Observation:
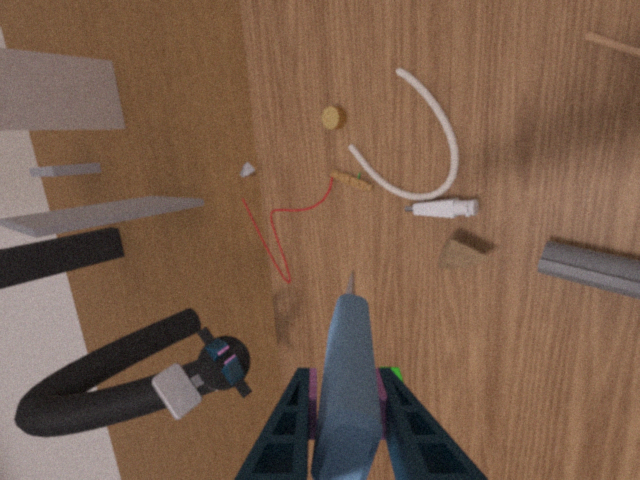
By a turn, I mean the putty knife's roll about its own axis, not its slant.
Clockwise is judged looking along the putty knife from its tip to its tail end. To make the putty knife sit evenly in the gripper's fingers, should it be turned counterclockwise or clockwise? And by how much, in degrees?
14° clockwise
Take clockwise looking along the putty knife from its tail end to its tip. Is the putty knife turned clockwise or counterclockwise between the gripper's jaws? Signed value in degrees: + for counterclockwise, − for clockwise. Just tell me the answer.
-14
